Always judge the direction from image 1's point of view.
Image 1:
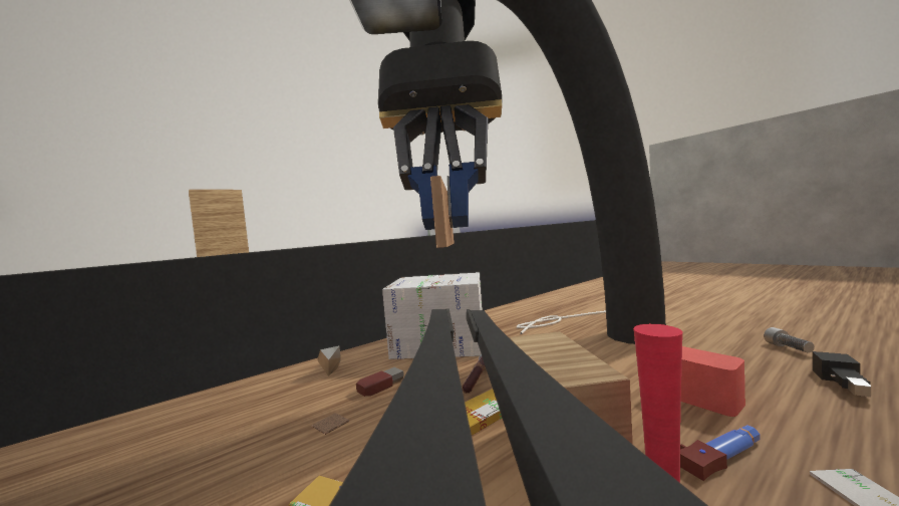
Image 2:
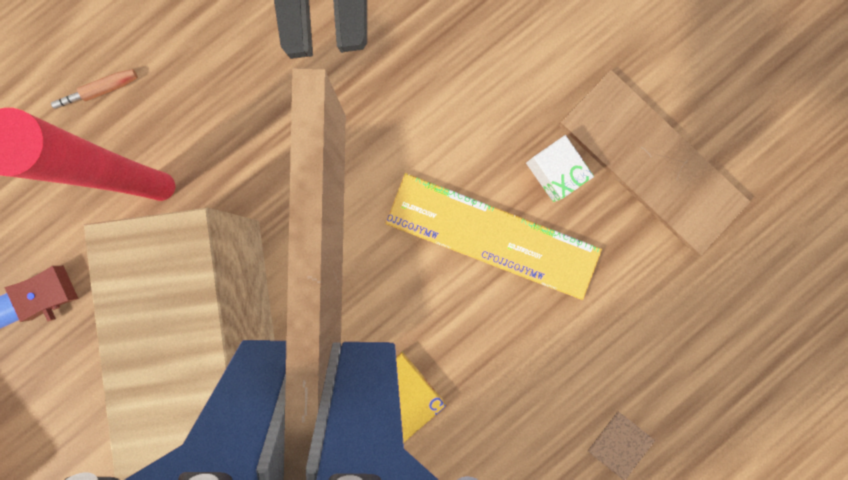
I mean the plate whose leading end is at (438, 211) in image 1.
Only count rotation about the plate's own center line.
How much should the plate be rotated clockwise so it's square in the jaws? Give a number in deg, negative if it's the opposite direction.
1
